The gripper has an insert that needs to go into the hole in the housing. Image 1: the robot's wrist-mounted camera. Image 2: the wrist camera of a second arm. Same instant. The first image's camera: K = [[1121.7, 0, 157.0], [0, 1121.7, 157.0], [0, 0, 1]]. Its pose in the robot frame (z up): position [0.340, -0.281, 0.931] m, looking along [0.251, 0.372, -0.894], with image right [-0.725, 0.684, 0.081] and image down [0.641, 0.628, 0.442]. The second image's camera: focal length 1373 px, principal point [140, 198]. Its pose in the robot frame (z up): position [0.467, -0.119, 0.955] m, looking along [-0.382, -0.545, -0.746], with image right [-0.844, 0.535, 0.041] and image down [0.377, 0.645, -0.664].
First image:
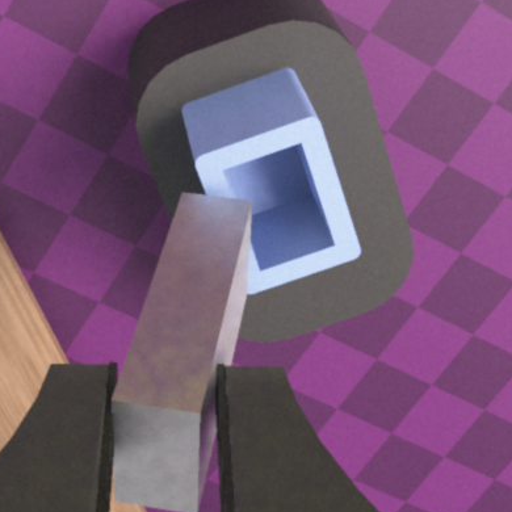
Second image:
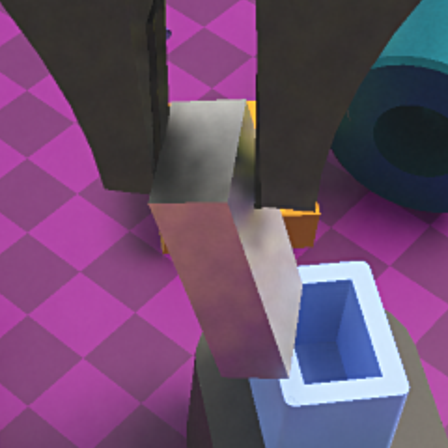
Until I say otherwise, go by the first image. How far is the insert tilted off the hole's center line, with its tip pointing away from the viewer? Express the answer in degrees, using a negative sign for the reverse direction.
-1

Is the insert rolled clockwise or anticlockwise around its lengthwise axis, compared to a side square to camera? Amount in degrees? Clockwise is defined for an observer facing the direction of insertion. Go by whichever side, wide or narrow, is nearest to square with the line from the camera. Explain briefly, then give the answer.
Across its tip, its midline runs from [181, 239] to [249, 247]
Square to the camera, that would run from [182, 233] to [248, 252]
So it's rolled about 11° anticlockwise
So: 11° anticlockwise

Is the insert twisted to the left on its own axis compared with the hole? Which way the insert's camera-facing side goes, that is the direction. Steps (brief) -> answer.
Across its tip, its midline runs from [181, 239] to [249, 247]
Matched to the hole, that would run from [183, 248] to [248, 237]
So it's rolled about 20° to the right
So: No

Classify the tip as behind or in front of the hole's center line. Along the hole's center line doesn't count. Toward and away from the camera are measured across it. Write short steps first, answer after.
The first image: tip at [215, 243], hole at [280, 208]
The second image: tip at [262, 329], hole at [328, 330]
Let g be the gap along the axis, d the offset away from the first image's camera, and s the offset to the right in the first image
s ≈ -10.4 mm
In the first image it looks 1.5 mm out along the axis: 0.51 g + 0.86 d + 0.05 s = 1.5
In the second image it looks -2.3 mm out along the axis: 0.61 g - 0.74 d + 0.3 s = -2.3
Solving: g = 2.4 mm, d = 0.9 mm
So: Behind

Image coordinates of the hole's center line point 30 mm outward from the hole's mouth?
[324, 328]

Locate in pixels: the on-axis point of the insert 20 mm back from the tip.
[190, 334]

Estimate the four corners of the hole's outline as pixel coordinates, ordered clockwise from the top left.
[222, 170], [301, 142], [335, 245], [260, 271]

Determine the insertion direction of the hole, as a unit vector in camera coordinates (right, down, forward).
[-0.08, -0.44, 0.89]

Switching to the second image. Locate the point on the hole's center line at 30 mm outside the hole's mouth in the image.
[360, 196]

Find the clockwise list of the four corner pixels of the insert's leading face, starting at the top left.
[238, 283], [302, 283], [289, 379], [221, 377]

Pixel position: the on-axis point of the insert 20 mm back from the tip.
[234, 251]

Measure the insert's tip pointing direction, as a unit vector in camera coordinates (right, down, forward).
[0.26, 0.61, 0.75]

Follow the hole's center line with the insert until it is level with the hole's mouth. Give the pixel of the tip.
[261, 339]

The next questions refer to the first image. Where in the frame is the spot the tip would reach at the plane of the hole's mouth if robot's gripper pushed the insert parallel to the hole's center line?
[213, 234]
